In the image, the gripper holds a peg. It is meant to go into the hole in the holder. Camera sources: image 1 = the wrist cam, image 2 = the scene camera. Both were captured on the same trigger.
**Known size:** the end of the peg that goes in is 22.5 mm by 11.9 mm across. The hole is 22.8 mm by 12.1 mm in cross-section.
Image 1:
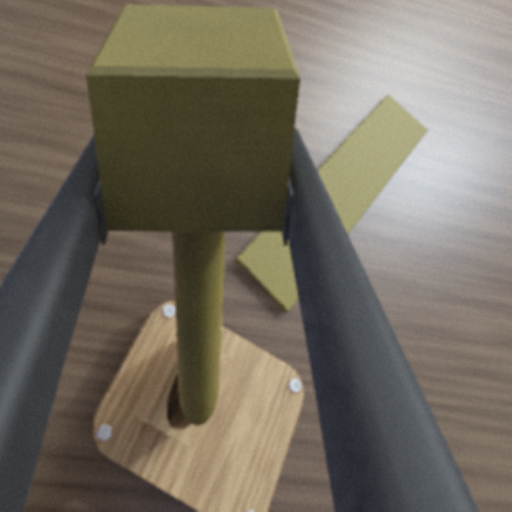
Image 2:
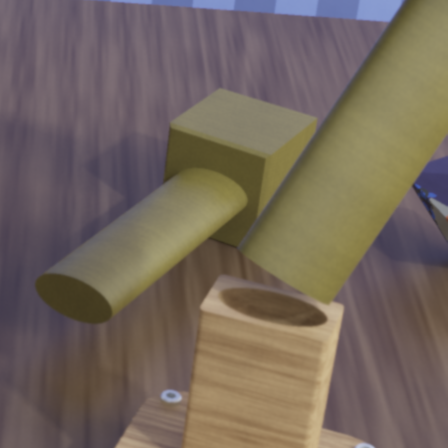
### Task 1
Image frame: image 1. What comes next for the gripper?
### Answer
Swing the peg's back end 12 deg right and 30 deg down in the image, pivoting on its tip. Twist it 23 deg clockwise, as seen from its back end. Shift the peg 0.5 mm left and 1.1 mm down in the image. Then slide it straight in.
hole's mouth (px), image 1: [192, 388]
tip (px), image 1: [199, 384]
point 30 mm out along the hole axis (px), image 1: [216, 389]
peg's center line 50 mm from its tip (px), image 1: [198, 263]
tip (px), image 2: [283, 276]
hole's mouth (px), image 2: [272, 307]
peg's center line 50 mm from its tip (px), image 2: [427, 64]
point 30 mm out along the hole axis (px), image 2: [293, 174]
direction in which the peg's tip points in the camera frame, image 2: [-0.53, 0.83, 0.18]
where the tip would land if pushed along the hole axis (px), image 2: [278, 308]
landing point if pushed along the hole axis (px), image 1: [193, 384]
